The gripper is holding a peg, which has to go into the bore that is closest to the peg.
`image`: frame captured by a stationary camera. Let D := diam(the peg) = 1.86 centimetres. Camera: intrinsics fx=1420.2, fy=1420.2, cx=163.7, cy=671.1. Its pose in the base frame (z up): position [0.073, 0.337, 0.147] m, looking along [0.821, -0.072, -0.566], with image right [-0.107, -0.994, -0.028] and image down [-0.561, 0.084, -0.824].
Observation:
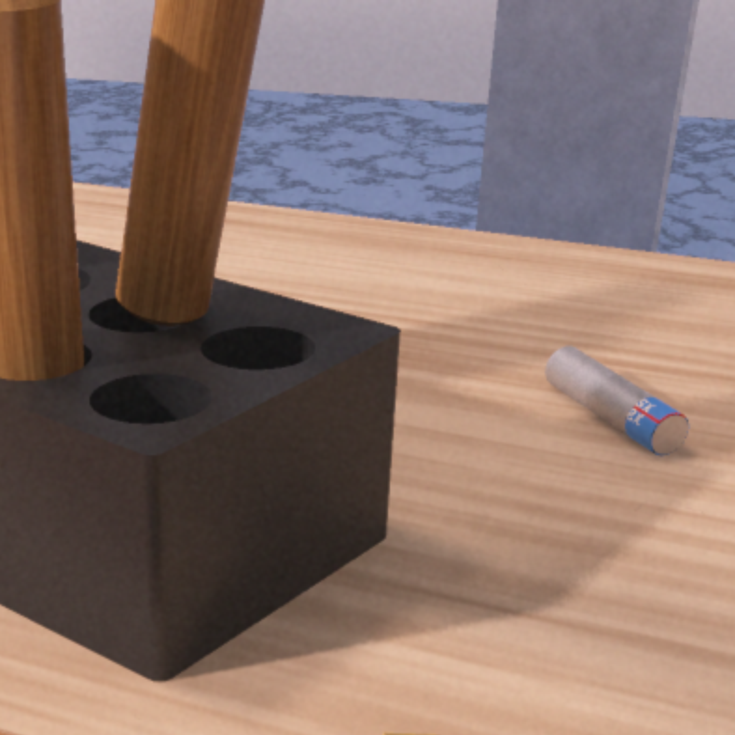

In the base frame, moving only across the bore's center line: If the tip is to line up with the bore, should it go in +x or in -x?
+x
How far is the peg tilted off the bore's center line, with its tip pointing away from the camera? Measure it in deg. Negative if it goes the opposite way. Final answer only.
+8
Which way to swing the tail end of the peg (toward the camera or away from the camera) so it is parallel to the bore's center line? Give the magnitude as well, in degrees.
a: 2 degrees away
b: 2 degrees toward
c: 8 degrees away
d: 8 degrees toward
c
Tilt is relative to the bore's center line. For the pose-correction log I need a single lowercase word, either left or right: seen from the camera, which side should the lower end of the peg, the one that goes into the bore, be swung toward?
right
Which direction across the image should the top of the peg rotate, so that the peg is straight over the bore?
Left
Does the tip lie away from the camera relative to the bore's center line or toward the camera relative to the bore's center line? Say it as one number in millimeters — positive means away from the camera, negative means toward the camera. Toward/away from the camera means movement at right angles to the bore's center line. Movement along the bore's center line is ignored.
-2.1
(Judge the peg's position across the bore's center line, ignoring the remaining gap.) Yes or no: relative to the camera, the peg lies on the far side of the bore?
No
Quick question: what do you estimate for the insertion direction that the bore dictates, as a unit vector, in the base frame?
[0.00, 0.00, -1.00]
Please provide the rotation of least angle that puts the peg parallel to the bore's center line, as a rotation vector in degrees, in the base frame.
[-9, 8, 0]
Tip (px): (161, 307)
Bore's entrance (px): (142, 312)
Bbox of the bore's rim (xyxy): [88, 293, 196, 332]
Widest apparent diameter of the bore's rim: 108 px
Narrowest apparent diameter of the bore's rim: 39 px
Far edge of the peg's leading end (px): (161, 289)
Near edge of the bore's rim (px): (142, 332)
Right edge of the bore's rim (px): (196, 310)
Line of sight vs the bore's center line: 70 degrees
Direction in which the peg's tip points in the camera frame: [-0.15, 0.74, 0.66]
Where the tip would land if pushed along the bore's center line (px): (161, 315)
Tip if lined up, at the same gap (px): (142, 304)
